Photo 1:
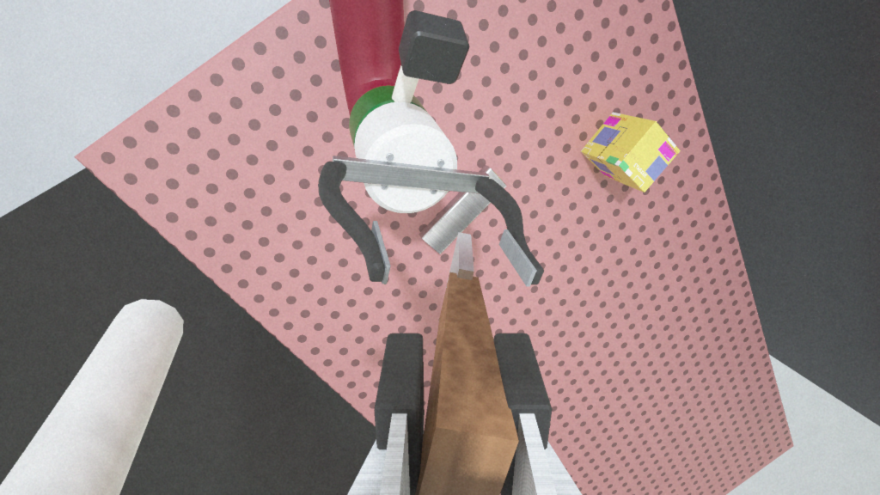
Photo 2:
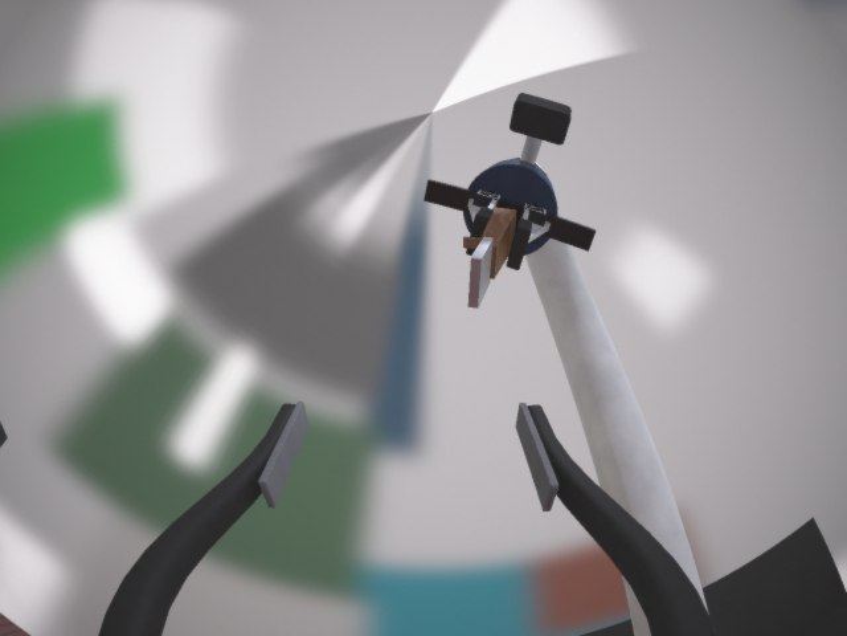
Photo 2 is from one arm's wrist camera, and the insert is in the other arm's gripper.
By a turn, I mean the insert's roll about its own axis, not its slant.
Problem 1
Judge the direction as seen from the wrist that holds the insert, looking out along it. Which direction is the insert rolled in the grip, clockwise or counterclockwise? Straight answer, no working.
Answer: Clockwise
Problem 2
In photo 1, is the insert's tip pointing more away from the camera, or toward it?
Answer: Away
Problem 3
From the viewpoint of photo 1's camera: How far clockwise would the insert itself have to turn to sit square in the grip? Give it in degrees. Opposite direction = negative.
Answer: -11
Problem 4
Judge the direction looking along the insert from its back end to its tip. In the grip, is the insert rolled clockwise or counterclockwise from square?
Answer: Clockwise
